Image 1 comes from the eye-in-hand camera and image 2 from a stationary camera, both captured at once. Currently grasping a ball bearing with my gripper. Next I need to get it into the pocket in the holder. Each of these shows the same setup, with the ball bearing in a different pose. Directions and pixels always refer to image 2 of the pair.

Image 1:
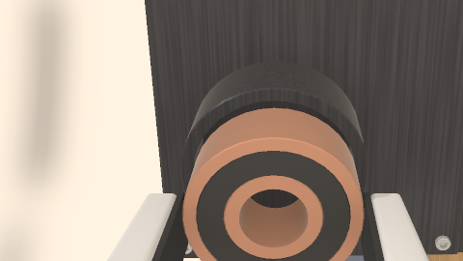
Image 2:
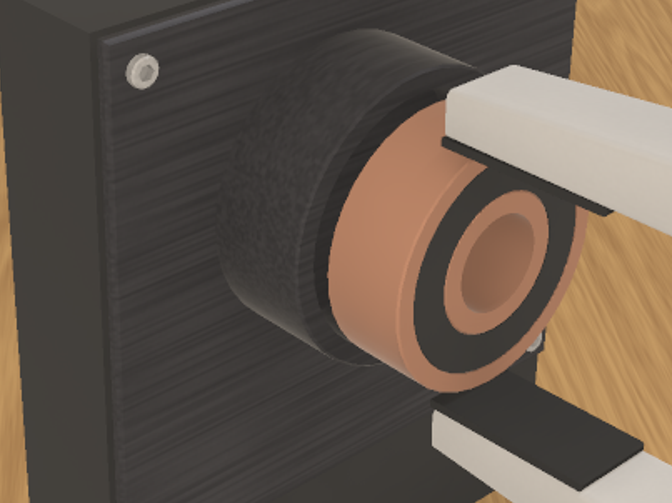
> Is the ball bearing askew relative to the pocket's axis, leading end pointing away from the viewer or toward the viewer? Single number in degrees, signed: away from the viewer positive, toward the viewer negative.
0
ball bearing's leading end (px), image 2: (428, 227)

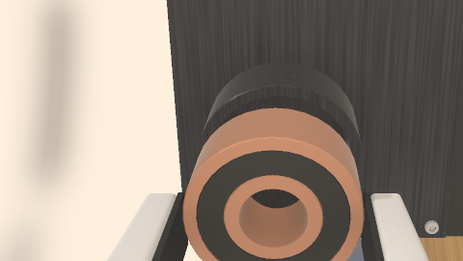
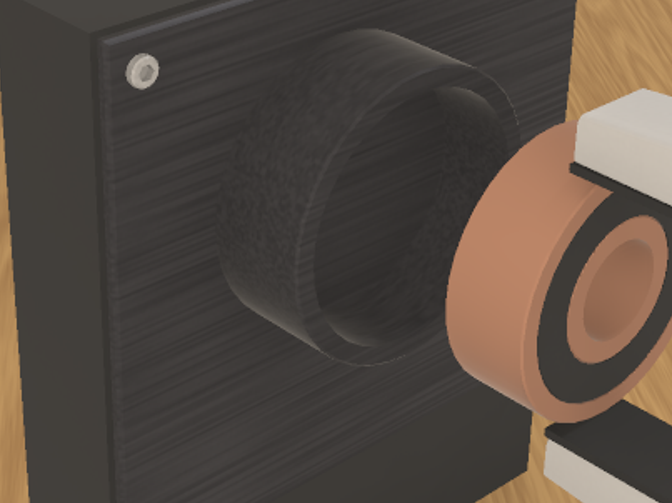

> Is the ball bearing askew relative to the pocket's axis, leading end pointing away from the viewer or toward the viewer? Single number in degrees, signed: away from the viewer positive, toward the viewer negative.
0
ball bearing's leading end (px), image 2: (543, 253)

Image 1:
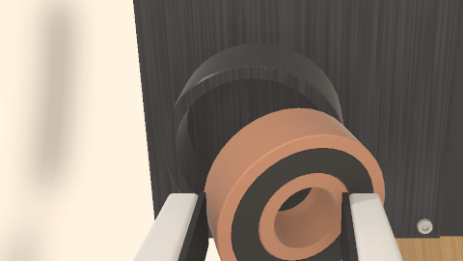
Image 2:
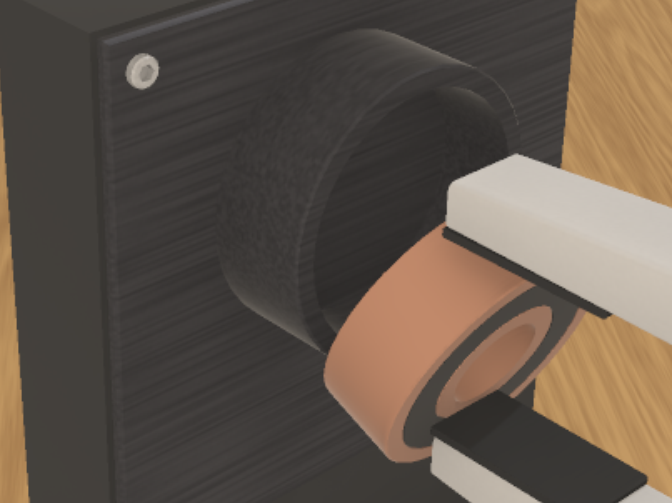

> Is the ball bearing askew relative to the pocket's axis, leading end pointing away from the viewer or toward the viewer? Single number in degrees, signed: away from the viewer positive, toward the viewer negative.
-14
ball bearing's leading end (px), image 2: (432, 297)

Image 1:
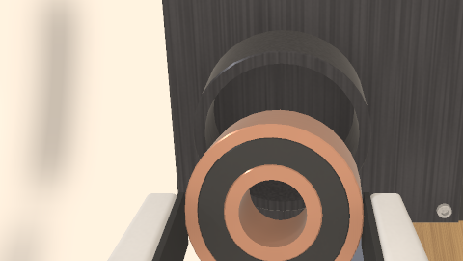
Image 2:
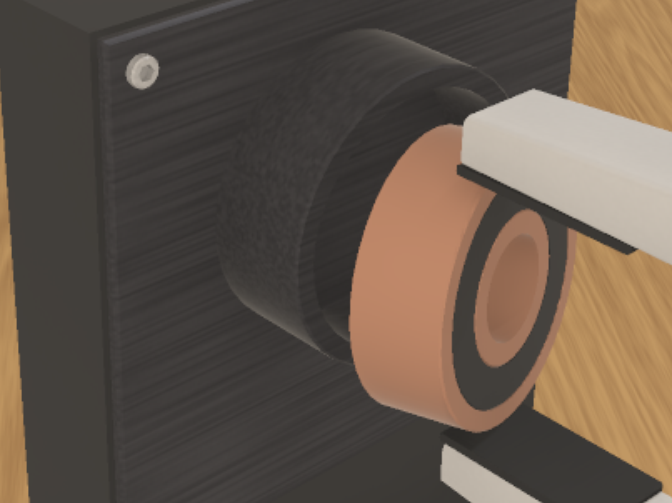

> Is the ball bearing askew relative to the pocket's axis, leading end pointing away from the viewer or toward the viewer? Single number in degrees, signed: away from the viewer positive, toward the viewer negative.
-9
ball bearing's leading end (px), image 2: (426, 266)

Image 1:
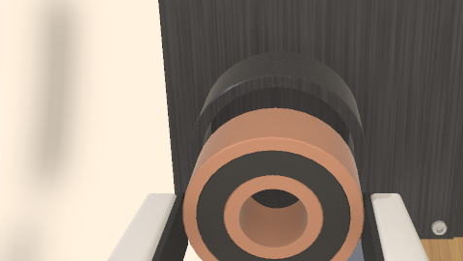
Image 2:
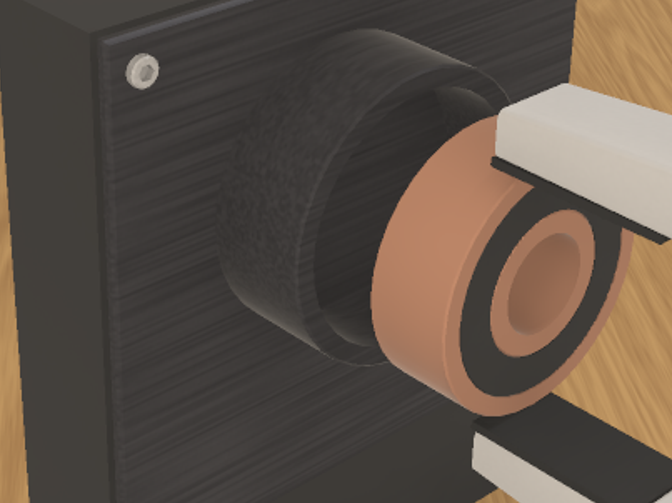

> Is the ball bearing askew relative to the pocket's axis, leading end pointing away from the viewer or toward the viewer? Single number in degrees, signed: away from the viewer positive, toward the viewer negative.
0
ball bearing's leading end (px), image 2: (471, 247)
